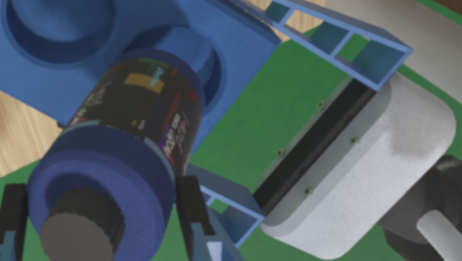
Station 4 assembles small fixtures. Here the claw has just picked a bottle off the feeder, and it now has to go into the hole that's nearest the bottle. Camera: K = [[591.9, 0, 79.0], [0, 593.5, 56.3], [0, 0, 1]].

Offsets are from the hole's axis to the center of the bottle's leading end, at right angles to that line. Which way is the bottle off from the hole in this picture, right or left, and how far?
Left, 8.3 mm
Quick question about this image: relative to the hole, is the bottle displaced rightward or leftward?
It's displaced leftward.
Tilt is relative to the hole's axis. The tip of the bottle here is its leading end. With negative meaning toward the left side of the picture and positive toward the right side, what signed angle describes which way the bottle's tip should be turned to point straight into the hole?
-18.4°
